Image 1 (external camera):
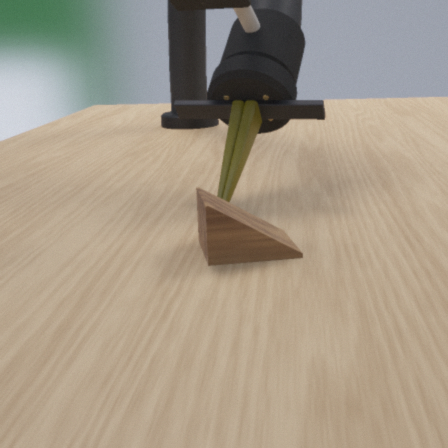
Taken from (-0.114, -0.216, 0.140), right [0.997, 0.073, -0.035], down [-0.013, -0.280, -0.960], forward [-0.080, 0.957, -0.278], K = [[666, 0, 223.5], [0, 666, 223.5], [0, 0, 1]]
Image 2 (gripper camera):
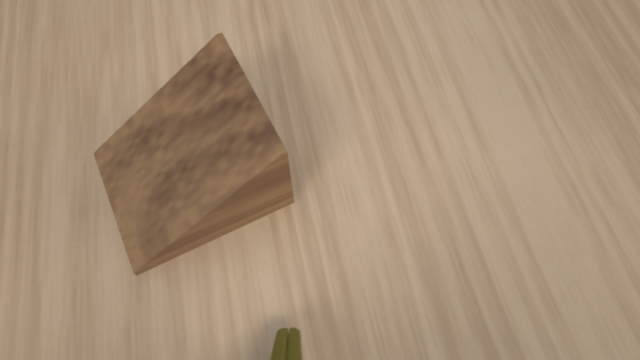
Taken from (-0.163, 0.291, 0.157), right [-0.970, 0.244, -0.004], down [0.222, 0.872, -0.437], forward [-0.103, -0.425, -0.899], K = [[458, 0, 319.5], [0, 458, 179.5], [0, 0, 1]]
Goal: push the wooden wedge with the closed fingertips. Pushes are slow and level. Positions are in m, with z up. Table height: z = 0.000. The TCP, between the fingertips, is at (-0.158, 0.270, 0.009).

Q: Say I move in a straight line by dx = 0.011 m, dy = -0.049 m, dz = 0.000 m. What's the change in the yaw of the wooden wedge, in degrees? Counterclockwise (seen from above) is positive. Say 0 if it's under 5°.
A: 0

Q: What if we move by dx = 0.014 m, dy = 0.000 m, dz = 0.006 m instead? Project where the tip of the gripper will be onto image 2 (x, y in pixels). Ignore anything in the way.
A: (239, 344)
